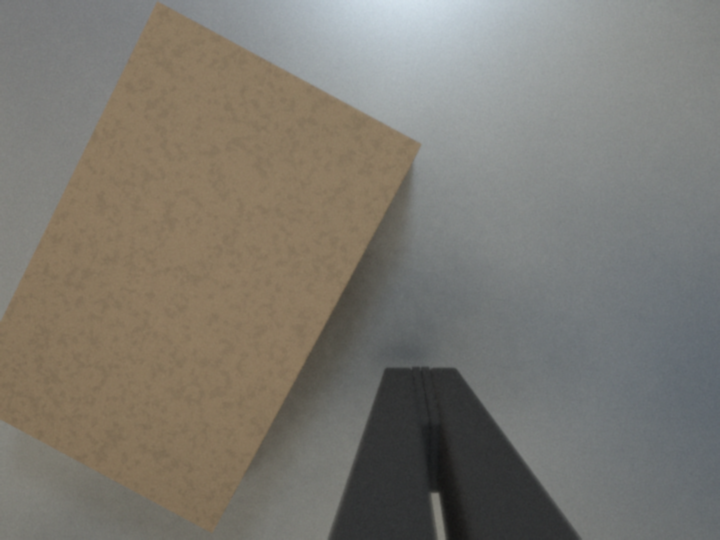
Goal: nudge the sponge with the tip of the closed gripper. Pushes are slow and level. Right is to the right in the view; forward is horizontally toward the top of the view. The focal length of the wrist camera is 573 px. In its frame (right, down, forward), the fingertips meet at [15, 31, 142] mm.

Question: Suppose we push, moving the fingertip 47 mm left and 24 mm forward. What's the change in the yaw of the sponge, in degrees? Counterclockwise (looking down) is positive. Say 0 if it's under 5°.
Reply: 0

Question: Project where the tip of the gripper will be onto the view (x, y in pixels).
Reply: [229, 298]

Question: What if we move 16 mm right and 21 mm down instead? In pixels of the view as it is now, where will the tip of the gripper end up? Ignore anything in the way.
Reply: [470, 375]

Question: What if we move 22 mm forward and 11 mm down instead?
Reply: [417, 300]

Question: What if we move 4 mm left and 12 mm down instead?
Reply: [403, 383]

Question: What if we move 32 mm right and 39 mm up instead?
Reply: [615, 461]

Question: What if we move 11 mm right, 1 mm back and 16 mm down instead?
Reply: [456, 384]
